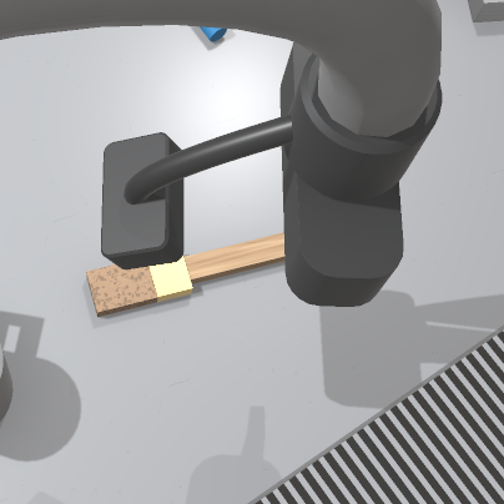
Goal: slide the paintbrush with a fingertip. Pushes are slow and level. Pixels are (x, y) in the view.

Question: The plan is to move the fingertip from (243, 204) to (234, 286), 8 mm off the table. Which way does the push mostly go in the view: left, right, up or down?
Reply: down

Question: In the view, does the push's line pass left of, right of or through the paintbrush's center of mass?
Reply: Right of it

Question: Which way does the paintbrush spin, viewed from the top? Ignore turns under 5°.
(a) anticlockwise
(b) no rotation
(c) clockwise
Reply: c
